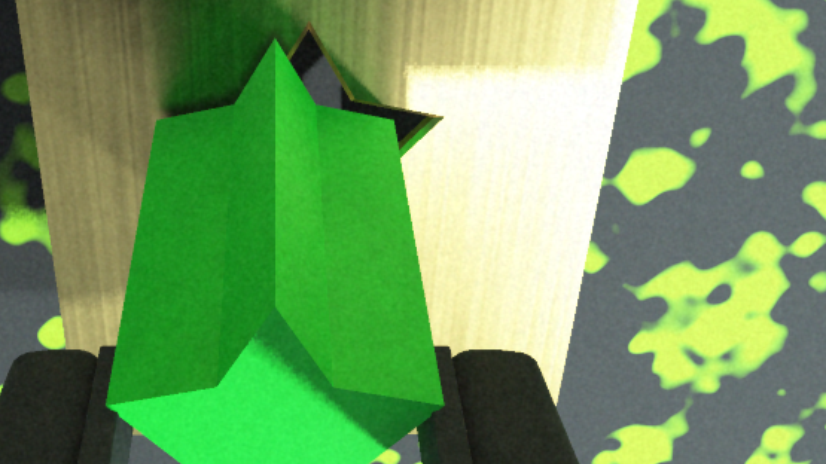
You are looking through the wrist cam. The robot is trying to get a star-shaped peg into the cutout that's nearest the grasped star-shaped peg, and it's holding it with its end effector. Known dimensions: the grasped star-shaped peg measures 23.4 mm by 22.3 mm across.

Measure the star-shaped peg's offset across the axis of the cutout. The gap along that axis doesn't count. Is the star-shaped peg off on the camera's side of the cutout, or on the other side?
the camera's side

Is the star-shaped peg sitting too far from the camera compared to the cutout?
No

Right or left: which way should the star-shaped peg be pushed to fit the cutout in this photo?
It should be pushed to the right.

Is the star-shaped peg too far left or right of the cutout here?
left

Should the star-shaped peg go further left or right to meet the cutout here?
right
